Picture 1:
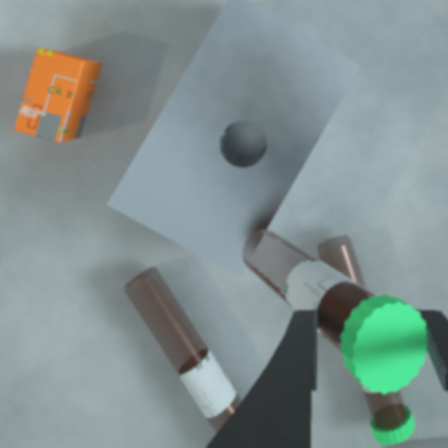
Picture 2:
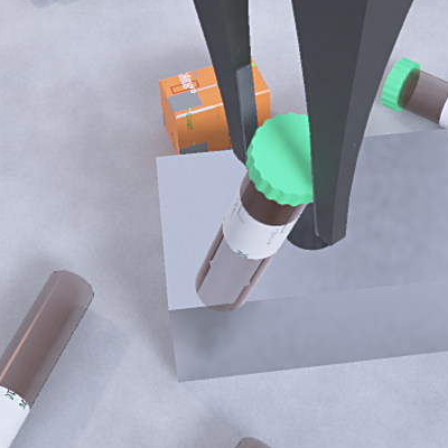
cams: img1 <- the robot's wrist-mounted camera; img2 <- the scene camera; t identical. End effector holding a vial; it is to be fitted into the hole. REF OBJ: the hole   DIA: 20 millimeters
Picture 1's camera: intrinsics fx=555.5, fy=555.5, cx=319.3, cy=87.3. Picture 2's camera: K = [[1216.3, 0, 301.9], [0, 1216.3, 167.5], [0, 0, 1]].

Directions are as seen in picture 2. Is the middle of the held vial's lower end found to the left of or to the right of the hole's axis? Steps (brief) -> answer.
Tip at [222, 286], hole at [311, 225]
Gap along the axis ≈ 11.9 mm
Pushed straight in, it lands at [223, 307]
Its miss has a component of 89.4 px left
Scale that way ≈ 3.08 px/mm
Offset = 89.4 / 3.08 = 29.0 mm
=> Left
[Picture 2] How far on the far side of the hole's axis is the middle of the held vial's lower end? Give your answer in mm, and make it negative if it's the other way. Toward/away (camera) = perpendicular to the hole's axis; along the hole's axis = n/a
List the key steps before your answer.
Tip at [222, 286], hole at [311, 225]
Gap along the axis ≈ 11.9 mm
Pushed straight in, it lands at [223, 307]
Its miss has a component of 79.7 px to the near side
Scale that way ≈ 2.54 px/mm
Offset = 79.7 / 2.54 = 31.4 mm
=> -31.4
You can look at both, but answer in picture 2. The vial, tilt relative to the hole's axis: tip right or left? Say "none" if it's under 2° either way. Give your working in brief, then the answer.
Tip at [222, 286]
50 mm back along its center line: [254, 227]
If it were straight, that would be at [215, 185]
The difference has a component of 39.4 px right
At about 3.65 px/mm, that's 39.4 / 3.65 = 10.8 mm
Its tail end leans asin(10.8 / 50) = 12° that way, so its tip points left
=> Left
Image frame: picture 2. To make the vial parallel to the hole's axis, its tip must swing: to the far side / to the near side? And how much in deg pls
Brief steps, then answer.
Tip at [222, 286]
50 mm back along its center line: [254, 227]
If it were straight, that would be at [215, 185]
The difference has a component of 36.9 px to the near side
At about 2.89 px/mm, that's 36.9 / 2.89 = 12.8 mm
Its tail end leans asin(12.8 / 50) = 15° that way, so its tip points to the far side
=> Near side, 15°
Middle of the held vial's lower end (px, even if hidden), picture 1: [262, 250]
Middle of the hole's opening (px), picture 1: [243, 144]
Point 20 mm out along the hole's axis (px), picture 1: [240, 149]
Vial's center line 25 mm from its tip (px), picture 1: [283, 267]
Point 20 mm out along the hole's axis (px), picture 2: [312, 188]
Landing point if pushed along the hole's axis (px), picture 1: [262, 242]
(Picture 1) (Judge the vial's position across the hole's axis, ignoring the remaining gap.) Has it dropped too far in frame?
Yes
